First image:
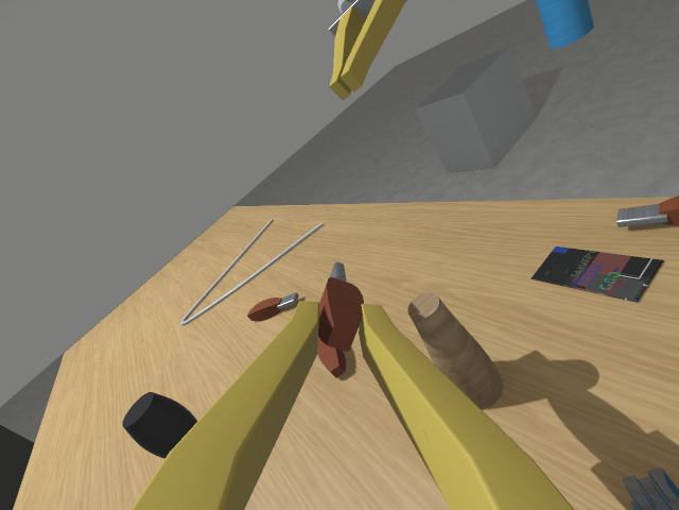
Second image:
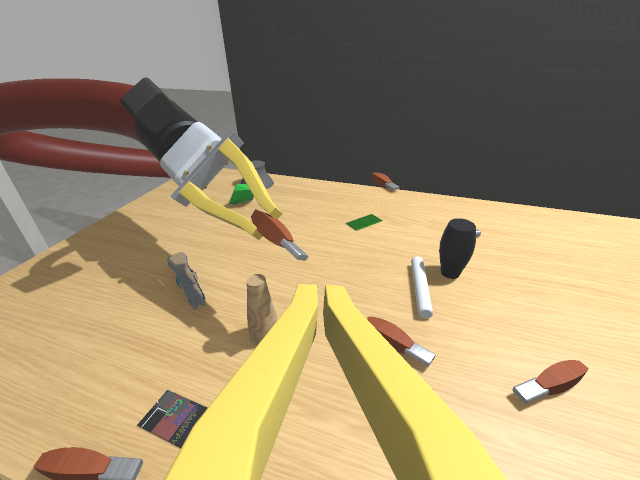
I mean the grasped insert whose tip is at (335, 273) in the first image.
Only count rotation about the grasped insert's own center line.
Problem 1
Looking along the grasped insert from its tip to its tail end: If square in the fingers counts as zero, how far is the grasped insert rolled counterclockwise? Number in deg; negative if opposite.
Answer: 15
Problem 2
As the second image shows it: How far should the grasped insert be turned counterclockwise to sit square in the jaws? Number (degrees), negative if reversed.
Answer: -15
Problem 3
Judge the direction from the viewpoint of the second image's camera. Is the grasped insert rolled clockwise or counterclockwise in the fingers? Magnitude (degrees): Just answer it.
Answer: counterclockwise, 15°
